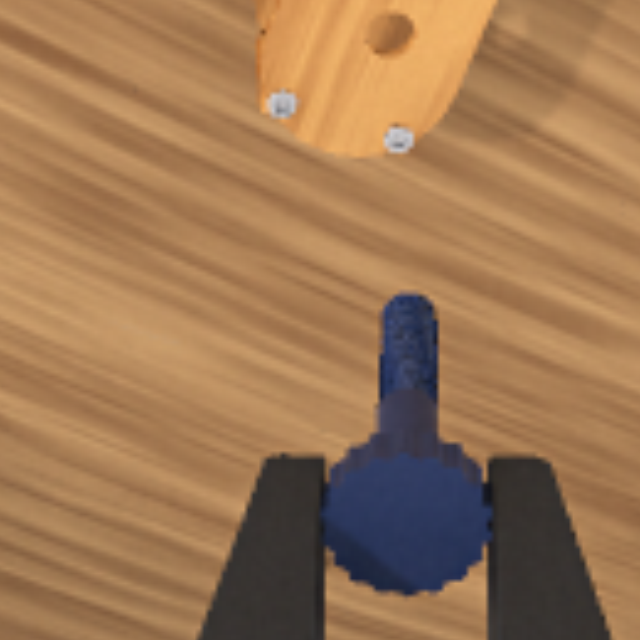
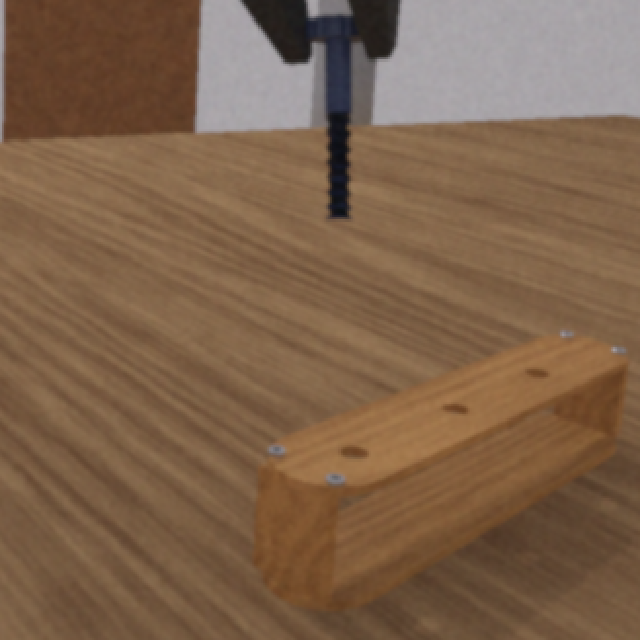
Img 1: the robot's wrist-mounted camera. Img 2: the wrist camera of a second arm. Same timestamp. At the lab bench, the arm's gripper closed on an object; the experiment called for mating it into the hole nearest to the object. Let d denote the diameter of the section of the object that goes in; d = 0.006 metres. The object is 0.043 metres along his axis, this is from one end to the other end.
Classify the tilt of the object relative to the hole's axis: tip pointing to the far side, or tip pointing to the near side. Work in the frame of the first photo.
far side
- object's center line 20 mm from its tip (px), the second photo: (338, 126)
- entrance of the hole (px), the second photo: (354, 453)
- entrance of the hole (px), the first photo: (390, 34)
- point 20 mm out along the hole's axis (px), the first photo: (408, 94)
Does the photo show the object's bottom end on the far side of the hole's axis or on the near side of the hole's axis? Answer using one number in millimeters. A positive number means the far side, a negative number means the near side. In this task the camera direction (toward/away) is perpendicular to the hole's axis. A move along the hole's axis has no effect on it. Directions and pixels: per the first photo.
8.2
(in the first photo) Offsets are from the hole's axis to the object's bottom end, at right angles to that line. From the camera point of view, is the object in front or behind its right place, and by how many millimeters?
Behind, 8.2 mm
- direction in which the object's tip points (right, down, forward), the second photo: [0.00, 1.00, -0.02]
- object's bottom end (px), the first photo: (409, 315)
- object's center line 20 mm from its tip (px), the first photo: (408, 400)
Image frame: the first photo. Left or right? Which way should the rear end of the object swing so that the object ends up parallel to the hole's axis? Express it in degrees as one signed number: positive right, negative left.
5
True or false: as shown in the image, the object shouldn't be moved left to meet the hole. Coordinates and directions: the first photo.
True
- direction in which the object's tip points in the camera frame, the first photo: [-0.01, -0.20, 0.98]
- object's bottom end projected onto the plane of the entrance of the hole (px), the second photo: (321, 464)
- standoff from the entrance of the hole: 56.9 mm
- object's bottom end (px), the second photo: (339, 219)
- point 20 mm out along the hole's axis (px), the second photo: (360, 371)
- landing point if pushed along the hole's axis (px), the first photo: (358, 97)
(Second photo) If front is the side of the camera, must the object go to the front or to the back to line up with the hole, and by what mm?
To the back, 7.6 mm.
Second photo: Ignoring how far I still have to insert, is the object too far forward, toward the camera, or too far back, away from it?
It's too far forward.
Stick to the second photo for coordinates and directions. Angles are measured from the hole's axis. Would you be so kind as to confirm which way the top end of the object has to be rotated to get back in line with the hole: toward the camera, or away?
Toward
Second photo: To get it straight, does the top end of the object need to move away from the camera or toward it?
Toward
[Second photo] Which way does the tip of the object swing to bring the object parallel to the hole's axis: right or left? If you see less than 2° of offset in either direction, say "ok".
left
